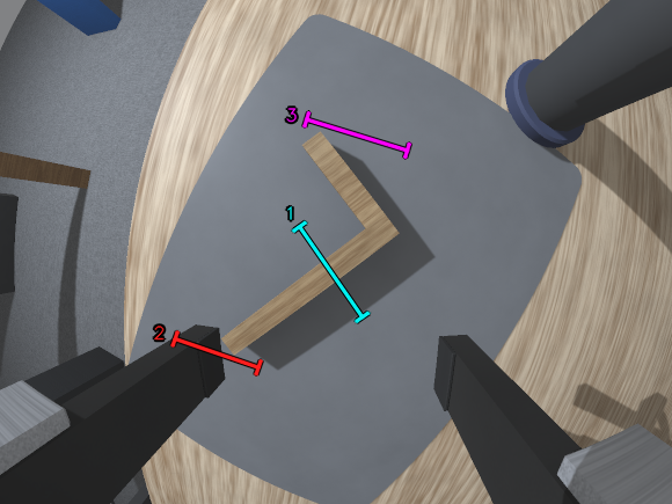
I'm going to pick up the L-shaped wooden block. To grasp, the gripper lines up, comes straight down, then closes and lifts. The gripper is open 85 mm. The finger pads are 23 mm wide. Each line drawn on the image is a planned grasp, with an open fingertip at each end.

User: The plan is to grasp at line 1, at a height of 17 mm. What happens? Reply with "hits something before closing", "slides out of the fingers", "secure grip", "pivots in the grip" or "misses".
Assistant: secure grip
